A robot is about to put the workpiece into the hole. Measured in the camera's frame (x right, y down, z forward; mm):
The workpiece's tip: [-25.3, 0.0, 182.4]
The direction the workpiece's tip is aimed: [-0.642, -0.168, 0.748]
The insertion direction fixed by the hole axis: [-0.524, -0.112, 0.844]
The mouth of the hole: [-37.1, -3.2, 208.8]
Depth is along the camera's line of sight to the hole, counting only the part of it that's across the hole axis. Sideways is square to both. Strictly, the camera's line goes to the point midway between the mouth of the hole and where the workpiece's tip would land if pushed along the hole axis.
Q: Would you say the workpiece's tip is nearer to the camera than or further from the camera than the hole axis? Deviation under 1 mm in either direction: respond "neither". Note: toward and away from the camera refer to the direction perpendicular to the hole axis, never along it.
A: nearer
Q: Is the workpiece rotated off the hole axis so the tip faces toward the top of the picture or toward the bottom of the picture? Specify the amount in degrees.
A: 1° up
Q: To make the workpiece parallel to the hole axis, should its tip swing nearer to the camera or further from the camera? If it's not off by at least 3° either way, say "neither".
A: further
